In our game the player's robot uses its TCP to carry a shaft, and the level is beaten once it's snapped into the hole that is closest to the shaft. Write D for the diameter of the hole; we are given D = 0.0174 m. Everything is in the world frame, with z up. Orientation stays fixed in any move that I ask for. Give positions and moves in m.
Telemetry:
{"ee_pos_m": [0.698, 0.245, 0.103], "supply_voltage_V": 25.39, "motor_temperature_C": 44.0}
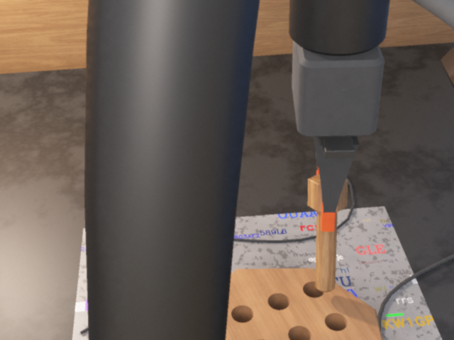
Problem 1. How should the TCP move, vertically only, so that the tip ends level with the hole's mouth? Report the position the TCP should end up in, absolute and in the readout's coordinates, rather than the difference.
[0.698, 0.245, 0.094]
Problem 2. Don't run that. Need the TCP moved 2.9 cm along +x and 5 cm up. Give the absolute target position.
[0.727, 0.245, 0.153]
